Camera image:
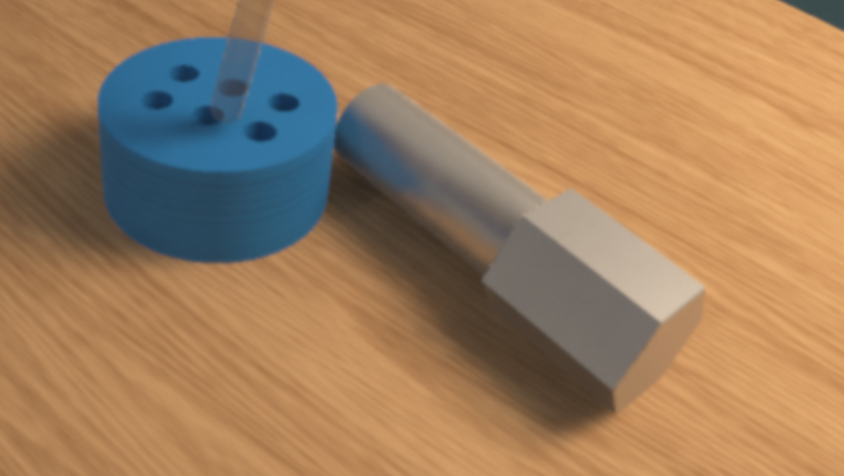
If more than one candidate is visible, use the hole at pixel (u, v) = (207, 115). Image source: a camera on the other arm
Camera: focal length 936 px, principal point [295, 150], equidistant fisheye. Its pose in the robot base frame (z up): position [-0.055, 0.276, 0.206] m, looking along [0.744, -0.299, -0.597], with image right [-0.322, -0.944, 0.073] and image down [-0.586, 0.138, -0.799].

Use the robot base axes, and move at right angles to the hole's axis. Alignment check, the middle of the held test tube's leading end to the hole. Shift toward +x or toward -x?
+x

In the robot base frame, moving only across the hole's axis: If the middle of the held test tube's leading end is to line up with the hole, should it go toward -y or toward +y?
+y

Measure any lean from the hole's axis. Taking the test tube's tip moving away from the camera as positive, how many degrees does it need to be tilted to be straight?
-13°

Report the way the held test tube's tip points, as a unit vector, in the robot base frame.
[0.26, 0.09, -0.96]

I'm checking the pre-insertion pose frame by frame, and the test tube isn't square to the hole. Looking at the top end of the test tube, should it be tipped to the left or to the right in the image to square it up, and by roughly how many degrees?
To the left, about 9°

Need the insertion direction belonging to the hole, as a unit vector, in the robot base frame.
[0.00, 0.00, -1.00]

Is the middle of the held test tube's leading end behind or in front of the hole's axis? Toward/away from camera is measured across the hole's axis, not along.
In front

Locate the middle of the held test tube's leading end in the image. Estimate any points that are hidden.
[225, 112]

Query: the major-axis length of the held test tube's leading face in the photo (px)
29

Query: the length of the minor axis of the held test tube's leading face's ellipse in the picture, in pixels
21

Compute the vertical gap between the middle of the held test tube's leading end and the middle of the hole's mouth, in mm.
5.3

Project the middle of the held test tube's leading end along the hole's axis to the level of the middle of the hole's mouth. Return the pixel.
[224, 126]

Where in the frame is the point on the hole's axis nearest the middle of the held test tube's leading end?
[207, 101]

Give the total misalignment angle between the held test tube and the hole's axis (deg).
16
